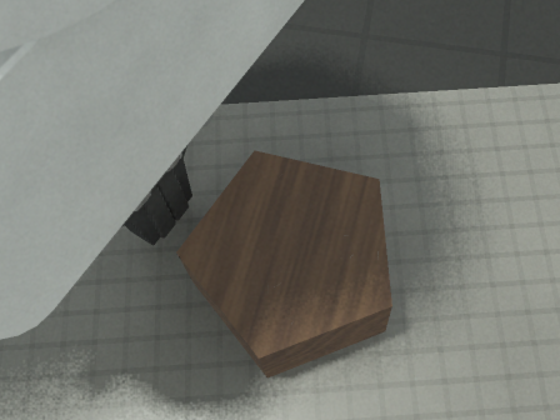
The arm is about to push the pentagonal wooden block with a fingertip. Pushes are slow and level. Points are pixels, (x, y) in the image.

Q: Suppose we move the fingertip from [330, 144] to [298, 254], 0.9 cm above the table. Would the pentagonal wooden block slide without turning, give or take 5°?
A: Yes
